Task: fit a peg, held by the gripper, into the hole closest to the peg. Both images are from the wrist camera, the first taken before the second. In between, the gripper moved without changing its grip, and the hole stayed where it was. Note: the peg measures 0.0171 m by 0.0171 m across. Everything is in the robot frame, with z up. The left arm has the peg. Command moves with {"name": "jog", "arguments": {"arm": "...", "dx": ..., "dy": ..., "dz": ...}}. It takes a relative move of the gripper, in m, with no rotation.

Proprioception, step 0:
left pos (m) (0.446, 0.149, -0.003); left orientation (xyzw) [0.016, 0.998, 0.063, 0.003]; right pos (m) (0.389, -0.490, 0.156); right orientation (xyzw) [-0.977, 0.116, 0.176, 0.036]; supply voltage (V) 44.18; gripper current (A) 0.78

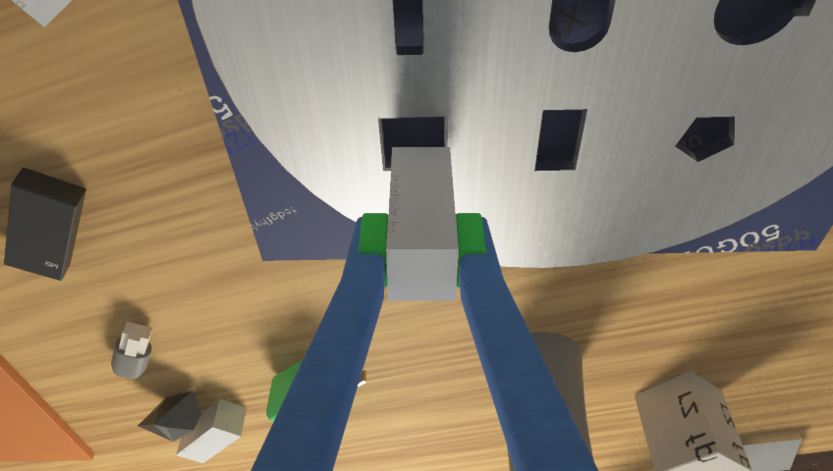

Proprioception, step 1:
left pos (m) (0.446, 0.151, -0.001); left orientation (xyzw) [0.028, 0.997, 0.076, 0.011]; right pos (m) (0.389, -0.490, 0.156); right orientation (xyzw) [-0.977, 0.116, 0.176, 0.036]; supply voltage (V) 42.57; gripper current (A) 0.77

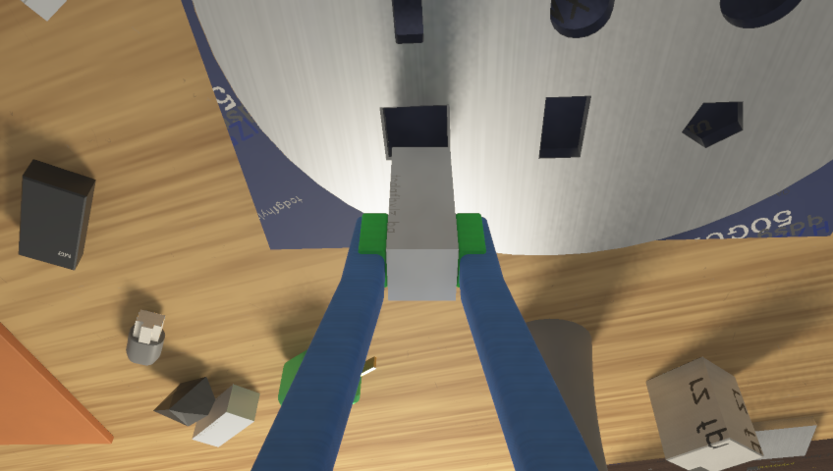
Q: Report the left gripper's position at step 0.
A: (0.446, 0.149, -0.003)

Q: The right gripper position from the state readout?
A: (0.389, -0.490, 0.156)

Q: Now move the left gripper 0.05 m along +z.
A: {"name": "jog", "arguments": {"arm": "left", "dx": 0.000, "dy": 0.000, "dz": 0.050}}
